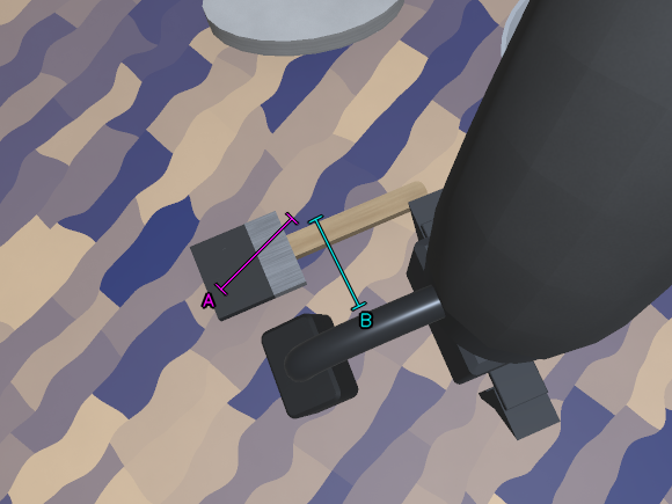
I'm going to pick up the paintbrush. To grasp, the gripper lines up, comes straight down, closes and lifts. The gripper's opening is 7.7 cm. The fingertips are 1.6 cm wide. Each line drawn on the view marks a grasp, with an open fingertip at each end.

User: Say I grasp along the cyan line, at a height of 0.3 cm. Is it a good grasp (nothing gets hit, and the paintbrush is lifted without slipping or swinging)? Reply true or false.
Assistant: true
